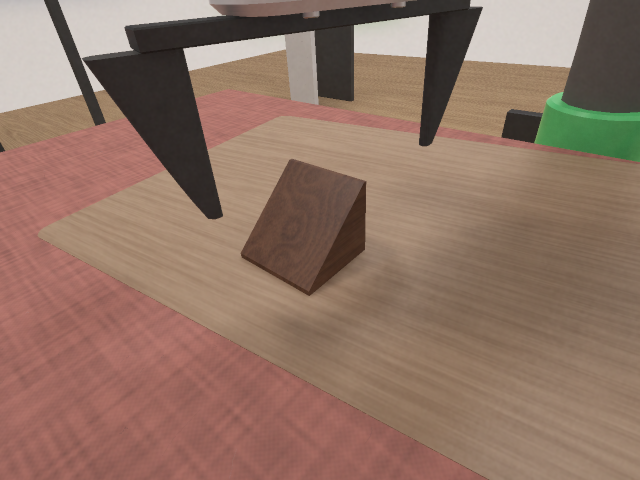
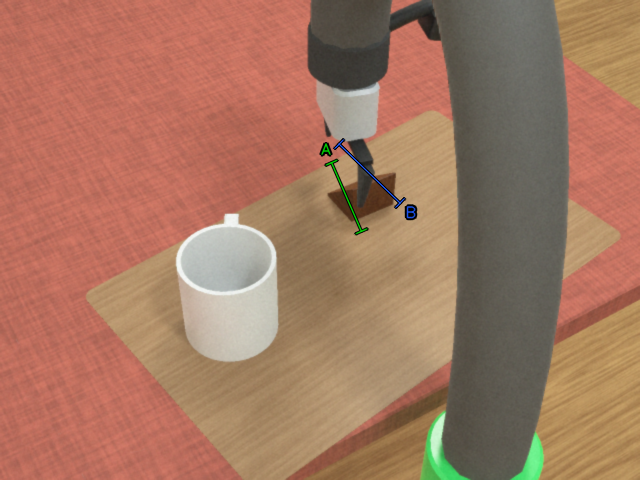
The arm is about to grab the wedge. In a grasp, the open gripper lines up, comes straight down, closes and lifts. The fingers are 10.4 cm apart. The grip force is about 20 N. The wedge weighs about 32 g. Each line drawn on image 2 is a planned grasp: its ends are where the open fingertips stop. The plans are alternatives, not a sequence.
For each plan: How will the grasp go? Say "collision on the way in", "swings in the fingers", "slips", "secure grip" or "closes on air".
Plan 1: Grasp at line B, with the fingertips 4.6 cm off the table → closes on air
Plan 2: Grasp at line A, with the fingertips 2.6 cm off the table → slips
